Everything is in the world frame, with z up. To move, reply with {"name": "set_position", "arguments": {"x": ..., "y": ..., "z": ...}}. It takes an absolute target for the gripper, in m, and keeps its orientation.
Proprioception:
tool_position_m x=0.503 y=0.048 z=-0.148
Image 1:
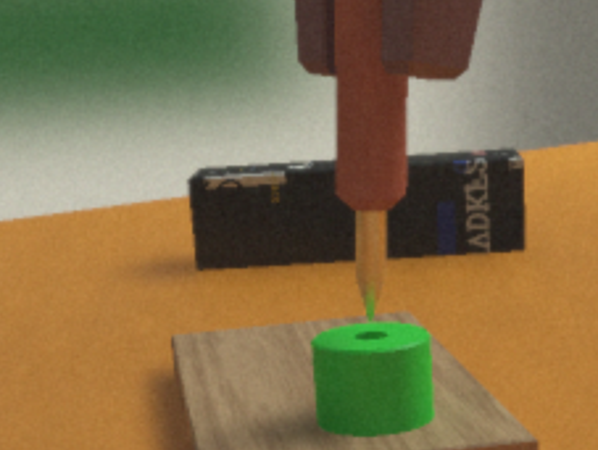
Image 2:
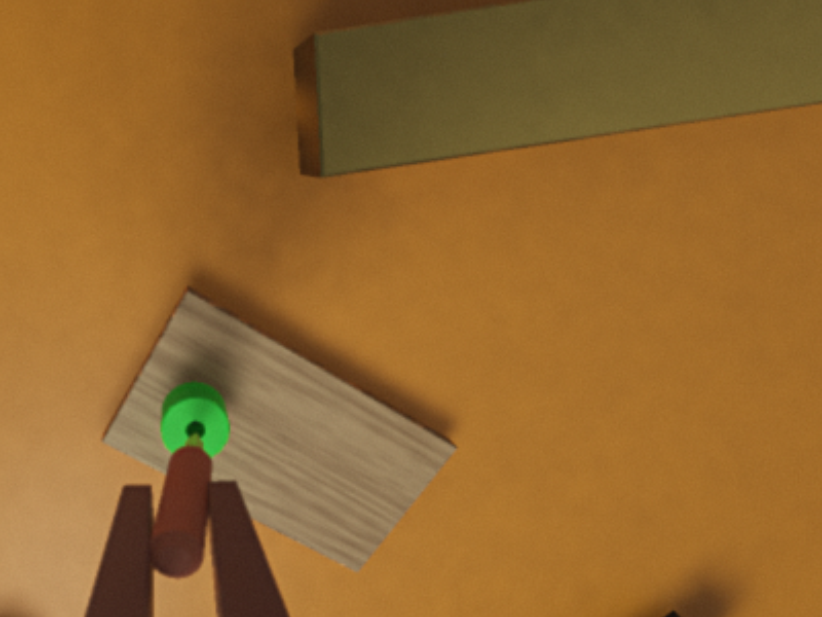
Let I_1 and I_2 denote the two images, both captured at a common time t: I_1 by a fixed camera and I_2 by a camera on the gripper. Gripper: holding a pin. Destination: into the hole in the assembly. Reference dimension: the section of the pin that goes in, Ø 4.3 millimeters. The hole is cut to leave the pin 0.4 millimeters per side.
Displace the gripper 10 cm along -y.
{"name": "set_position", "arguments": {"x": 0.503, "y": -0.052, "z": -0.148}}
